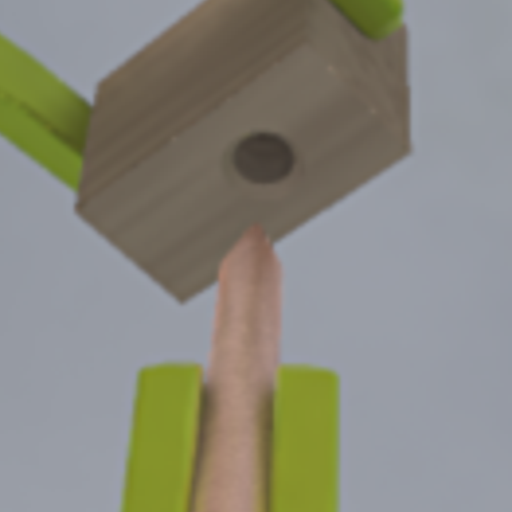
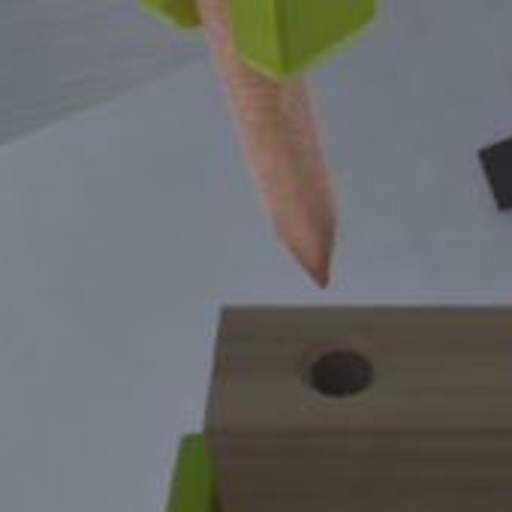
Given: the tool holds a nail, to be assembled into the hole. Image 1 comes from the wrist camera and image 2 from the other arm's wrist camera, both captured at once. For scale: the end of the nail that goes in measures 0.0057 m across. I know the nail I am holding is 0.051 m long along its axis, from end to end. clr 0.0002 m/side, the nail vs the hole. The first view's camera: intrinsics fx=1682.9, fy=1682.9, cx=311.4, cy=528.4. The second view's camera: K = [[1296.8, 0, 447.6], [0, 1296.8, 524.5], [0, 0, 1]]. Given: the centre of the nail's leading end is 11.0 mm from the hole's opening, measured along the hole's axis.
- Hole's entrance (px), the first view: (263, 166)
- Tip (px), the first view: (256, 227)
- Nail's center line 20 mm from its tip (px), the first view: (245, 345)
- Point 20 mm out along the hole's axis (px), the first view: (254, 302)
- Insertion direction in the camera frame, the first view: [0.02, -0.75, 0.66]
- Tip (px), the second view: (323, 284)
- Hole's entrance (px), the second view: (340, 365)
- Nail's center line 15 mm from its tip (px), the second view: (285, 155)
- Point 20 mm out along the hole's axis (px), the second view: (324, 191)
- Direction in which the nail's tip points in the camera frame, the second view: [0.11, 0.49, 0.87]
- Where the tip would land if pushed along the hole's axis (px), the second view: (332, 373)
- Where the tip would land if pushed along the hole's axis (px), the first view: (261, 154)
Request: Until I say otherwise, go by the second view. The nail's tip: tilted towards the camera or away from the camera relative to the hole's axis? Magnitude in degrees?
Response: 7 deg away
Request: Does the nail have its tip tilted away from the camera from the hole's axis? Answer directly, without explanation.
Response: Yes
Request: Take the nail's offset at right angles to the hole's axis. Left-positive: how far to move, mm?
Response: -0.9 mm
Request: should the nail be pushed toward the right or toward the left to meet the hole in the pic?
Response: toward the right
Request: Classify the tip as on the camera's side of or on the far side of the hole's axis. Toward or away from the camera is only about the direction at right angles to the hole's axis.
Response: Camera's side
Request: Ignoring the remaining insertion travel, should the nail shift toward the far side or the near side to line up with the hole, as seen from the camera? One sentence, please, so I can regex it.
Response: It should shift toward the far side.
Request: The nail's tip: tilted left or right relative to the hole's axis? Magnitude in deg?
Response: 7 deg right
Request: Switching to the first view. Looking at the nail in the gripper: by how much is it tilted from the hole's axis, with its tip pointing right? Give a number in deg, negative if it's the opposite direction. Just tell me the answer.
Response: 1
